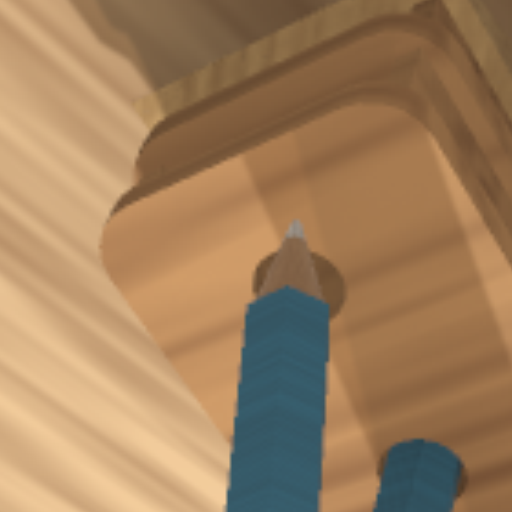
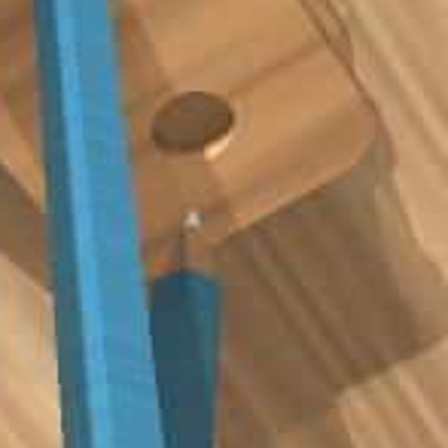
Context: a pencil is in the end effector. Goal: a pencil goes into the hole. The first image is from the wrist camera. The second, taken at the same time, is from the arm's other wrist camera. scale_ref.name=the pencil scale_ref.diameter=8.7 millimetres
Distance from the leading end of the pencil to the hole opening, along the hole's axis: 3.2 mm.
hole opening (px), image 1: (298, 288)
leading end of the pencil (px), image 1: (296, 223)
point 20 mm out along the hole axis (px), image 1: (258, 407)
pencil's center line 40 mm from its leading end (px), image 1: (274, 498)
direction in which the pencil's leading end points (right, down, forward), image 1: [0.12, -0.71, 0.70]
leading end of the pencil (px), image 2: (193, 213)
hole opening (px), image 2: (193, 127)
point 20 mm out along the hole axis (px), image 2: (212, 234)
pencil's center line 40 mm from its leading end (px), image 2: (175, 443)
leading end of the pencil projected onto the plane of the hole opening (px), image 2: (190, 197)
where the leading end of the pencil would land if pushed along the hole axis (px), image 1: (302, 206)
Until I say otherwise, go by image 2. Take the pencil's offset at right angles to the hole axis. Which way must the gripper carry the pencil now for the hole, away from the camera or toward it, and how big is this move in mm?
Toward the camera, 9.8 mm.
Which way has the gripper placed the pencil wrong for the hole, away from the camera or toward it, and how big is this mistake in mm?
Away from the camera, 9.8 mm.
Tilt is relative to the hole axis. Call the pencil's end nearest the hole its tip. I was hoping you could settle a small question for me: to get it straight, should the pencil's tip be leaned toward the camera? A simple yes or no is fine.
Yes
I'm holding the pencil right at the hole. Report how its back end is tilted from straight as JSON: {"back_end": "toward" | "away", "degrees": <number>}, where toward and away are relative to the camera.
{"back_end": "toward", "degrees": 3}
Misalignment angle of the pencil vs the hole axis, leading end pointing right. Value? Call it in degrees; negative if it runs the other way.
8
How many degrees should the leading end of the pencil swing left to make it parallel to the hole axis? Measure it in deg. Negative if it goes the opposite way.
8
